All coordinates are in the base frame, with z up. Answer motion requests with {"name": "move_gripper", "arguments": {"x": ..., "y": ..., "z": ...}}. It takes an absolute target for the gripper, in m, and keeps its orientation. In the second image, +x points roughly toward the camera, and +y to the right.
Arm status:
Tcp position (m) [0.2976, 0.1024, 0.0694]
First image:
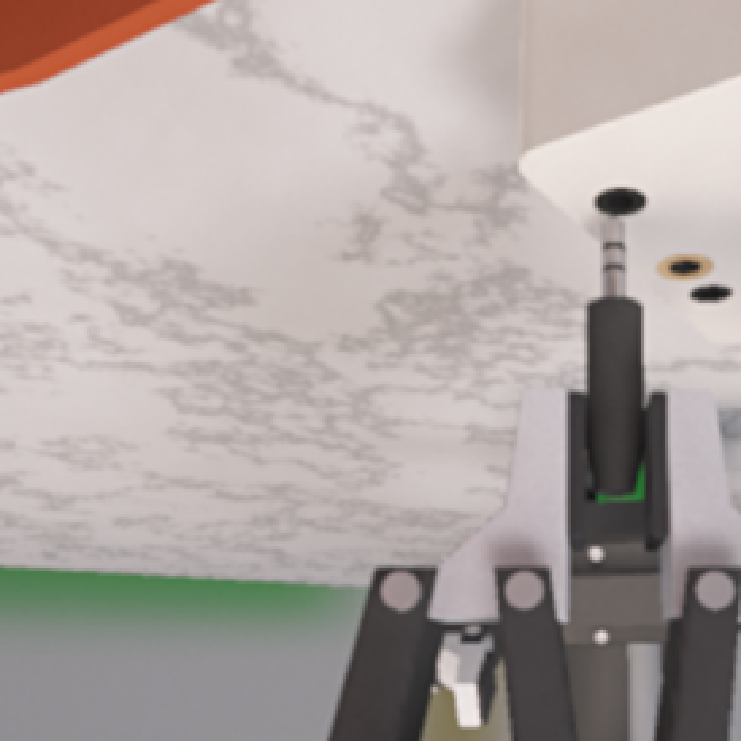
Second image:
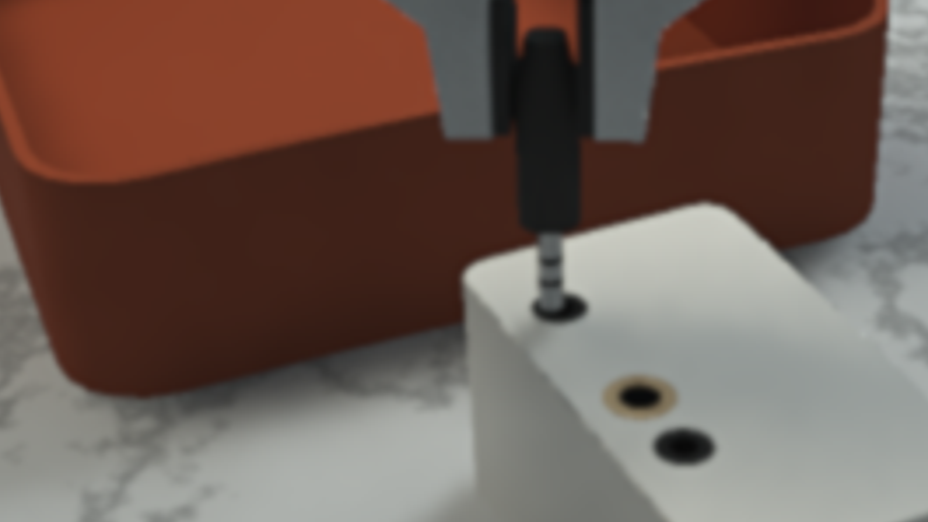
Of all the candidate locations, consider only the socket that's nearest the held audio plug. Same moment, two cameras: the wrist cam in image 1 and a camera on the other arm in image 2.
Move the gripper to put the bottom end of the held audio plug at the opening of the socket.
{"name": "move_gripper", "arguments": {"x": 0.2953, "y": 0.1037, "z": 0.0676}}
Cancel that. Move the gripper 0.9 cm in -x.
{"name": "move_gripper", "arguments": {"x": 0.2886, "y": 0.1024, "z": 0.0694}}
